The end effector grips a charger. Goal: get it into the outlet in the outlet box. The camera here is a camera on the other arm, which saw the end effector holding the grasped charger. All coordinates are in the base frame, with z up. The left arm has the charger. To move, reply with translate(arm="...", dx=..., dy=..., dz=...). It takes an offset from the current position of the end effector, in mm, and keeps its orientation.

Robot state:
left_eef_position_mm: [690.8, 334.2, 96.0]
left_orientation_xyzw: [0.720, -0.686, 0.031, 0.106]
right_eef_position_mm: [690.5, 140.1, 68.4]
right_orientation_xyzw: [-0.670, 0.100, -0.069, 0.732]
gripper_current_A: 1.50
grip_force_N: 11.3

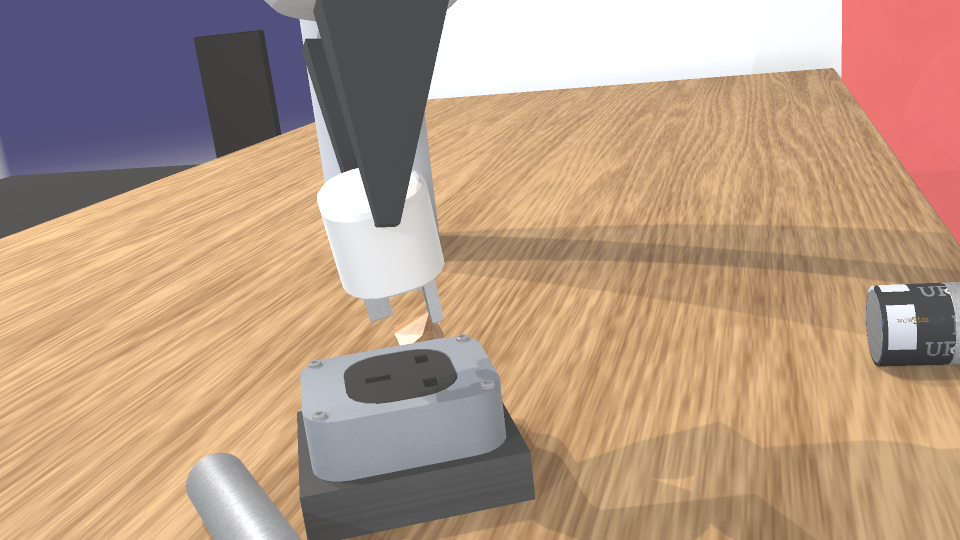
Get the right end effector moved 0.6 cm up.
translate(arm="right", dx=0.0, dy=0.0, dz=6.0)
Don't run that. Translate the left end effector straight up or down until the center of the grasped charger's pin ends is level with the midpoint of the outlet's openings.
translate(arm="left", dx=0.0, dy=0.0, dz=-24.1)
